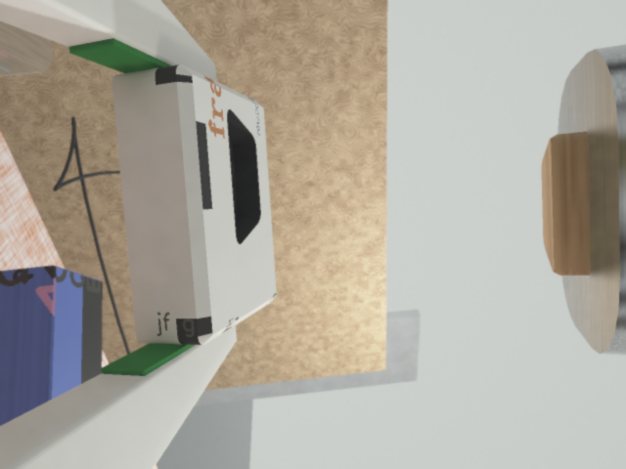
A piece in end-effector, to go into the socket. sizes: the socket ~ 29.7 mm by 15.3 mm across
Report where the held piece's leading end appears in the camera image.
[547, 205]
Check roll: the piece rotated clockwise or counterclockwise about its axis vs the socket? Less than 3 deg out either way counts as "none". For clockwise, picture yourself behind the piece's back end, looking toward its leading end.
none
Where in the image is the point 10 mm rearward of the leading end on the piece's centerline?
[600, 202]
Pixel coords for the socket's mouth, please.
[245, 178]
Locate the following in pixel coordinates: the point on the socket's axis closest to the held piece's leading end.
[556, 153]
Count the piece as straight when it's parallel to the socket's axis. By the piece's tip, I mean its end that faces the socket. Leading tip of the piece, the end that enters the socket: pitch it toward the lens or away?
Toward the lens
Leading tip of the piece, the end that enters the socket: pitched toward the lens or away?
Away
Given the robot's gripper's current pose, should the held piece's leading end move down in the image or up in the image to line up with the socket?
Up
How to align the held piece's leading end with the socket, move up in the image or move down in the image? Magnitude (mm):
Up, 10.3 mm
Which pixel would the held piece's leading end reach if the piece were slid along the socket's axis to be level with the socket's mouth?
[264, 219]
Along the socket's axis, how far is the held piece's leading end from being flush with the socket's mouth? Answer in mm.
65.2 mm
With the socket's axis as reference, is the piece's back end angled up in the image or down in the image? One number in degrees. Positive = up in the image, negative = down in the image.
0
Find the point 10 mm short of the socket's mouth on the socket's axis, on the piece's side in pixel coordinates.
[286, 175]
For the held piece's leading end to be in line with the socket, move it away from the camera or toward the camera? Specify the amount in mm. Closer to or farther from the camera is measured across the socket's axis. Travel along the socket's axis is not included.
Toward, 9.7 mm
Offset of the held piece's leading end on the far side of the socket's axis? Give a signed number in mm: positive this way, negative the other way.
9.7
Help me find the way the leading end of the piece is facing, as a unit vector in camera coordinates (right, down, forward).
[-0.94, 0.04, 0.33]
